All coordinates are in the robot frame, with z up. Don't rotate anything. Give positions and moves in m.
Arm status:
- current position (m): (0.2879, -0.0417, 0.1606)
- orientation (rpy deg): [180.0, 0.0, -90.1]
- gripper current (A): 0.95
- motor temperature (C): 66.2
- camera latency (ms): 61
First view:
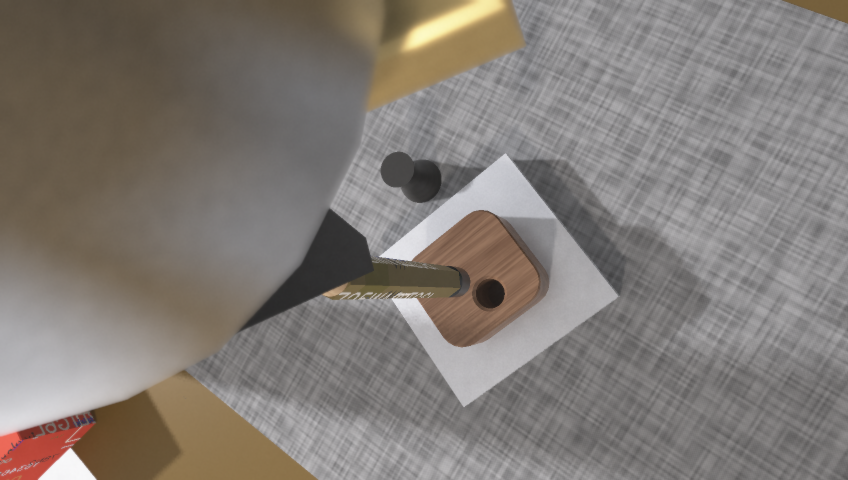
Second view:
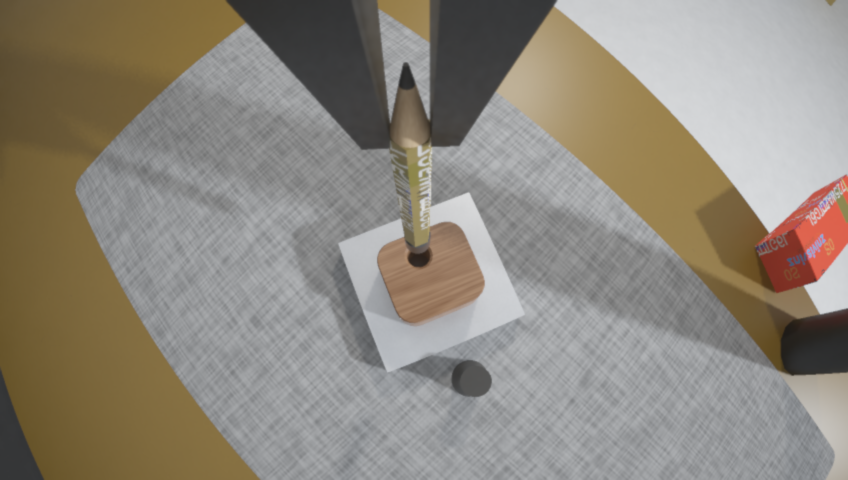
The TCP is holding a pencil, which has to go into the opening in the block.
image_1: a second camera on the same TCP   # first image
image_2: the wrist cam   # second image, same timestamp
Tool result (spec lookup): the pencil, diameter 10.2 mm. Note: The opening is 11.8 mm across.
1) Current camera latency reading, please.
61 ms
